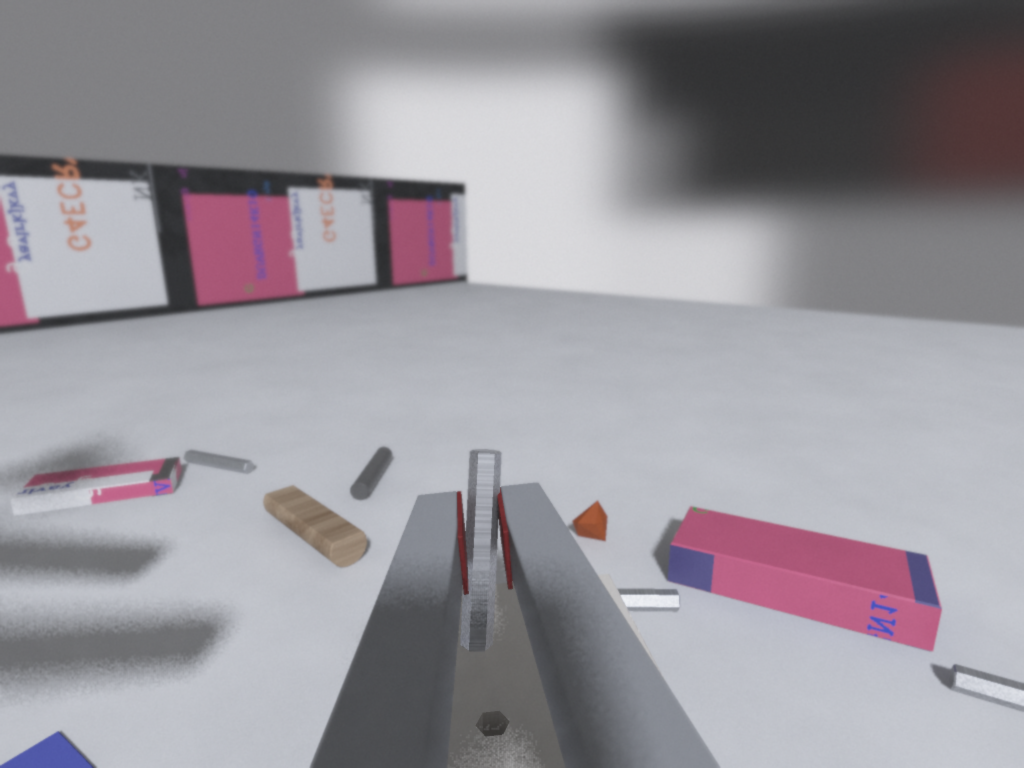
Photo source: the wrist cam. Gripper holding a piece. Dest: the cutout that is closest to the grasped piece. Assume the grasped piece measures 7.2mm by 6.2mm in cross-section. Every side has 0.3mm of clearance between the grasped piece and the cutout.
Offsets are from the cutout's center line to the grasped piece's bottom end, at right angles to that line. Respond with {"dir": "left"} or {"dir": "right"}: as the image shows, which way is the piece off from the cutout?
{"dir": "left"}

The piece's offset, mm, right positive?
-3 mm

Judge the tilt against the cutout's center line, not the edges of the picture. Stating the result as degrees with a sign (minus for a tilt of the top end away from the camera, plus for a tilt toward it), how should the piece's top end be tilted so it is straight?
+16°

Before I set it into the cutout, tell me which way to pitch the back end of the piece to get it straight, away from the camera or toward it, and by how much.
Toward the camera by 16°

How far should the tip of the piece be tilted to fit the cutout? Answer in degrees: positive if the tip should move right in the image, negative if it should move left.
+4°

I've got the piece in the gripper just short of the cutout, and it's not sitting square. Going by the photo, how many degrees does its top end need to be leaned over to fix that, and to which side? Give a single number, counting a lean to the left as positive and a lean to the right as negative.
4°

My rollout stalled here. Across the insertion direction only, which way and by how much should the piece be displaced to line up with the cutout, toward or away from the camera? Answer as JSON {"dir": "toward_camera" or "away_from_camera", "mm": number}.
{"dir": "toward_camera", "mm": 2}

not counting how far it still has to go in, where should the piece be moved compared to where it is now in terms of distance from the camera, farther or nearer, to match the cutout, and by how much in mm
nearer, 2 mm

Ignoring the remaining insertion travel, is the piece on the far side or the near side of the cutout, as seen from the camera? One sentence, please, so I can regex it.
It is on the far side.
